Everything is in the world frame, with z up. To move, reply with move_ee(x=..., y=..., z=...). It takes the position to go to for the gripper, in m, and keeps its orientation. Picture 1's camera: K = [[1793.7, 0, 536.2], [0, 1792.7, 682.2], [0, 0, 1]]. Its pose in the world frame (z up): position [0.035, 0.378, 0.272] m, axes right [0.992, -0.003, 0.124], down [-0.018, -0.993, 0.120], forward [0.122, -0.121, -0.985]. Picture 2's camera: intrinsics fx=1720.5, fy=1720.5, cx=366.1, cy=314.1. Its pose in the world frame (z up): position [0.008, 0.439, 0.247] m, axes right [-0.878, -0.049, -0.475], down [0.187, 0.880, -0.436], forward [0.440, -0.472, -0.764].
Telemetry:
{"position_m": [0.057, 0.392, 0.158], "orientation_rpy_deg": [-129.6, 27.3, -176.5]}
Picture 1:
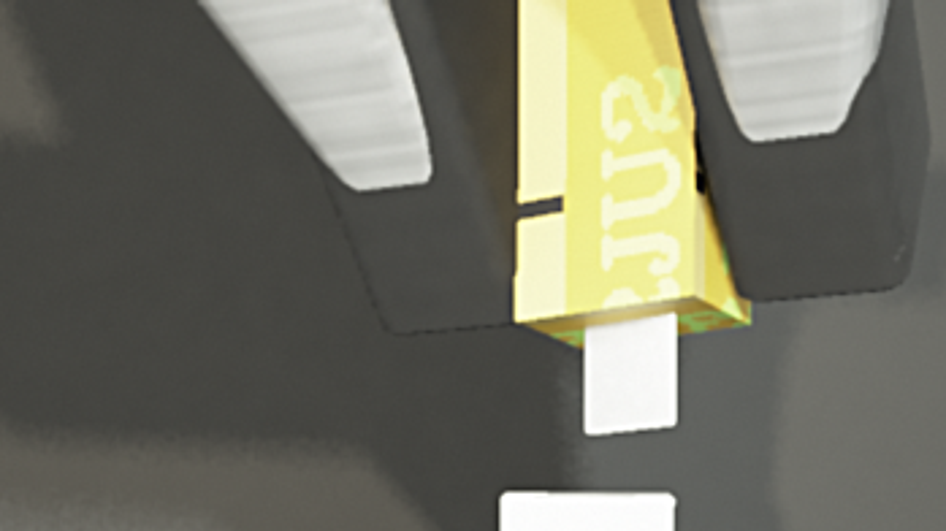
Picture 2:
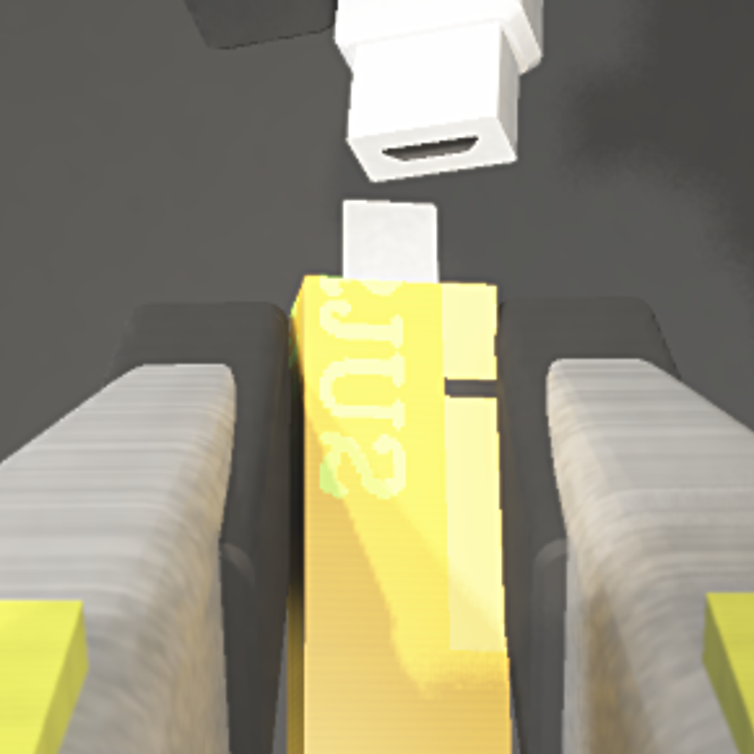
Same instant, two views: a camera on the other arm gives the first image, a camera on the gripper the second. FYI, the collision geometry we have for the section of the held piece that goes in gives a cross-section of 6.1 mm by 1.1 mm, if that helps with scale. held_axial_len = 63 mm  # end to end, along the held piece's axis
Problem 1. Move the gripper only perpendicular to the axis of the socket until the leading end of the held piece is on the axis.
move_ee(x=0.054, y=0.392, z=0.158)
